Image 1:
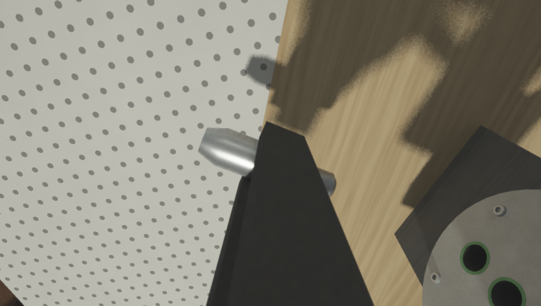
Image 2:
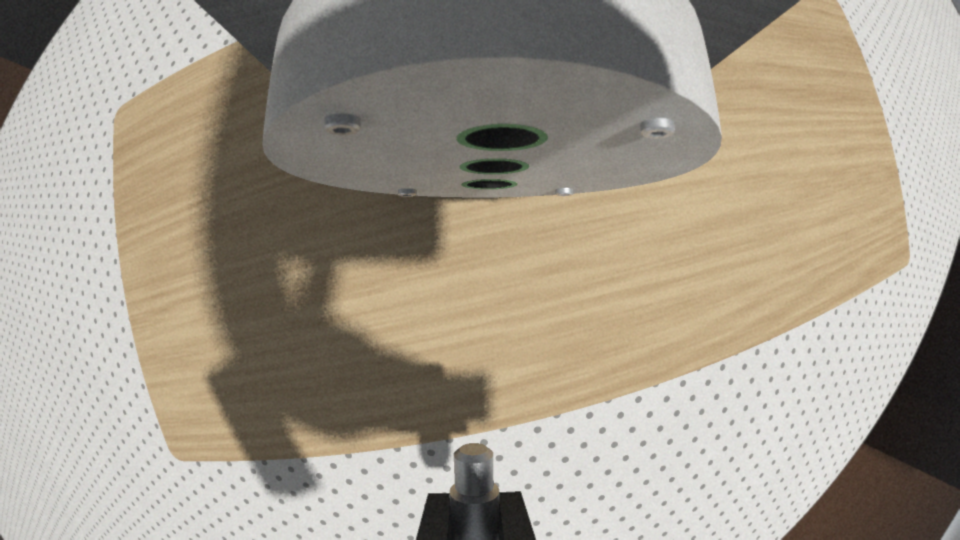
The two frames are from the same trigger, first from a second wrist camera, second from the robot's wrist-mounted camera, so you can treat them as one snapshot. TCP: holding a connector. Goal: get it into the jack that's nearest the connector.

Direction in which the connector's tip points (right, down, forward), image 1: [0.92, 0.35, 0.17]
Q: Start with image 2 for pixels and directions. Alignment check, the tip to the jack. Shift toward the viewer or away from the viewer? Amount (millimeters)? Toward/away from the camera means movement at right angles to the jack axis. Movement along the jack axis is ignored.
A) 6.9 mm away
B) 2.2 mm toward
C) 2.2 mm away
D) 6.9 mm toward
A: B
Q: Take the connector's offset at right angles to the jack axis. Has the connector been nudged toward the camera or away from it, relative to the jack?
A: Away from it
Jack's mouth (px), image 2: (489, 184)
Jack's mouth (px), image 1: (474, 257)
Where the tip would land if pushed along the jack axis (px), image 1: (478, 246)
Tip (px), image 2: (473, 448)
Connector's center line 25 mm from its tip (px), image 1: (270, 165)
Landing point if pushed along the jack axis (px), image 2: (471, 186)
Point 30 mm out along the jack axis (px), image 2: (490, 306)
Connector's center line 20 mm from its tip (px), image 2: (474, 506)
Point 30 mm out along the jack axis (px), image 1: (414, 234)
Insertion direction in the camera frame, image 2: [-0.01, -1.00, -0.02]
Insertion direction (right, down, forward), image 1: [0.91, 0.37, 0.16]
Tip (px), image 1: (331, 188)
